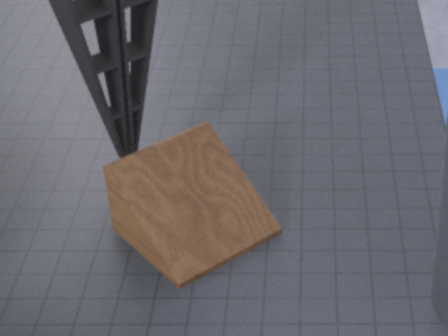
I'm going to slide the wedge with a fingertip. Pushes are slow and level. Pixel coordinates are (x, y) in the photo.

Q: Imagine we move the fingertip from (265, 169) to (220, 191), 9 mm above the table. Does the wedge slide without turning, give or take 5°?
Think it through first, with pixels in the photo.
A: In the photo, it goes mostly left.
The center of mass is at (185, 202). Projected to the push's height, it's at (185, 207).
The push's line passes through the center of mass.
Pushing left, through the center of mass, slides it with almost no turn.
Answer: Yes.
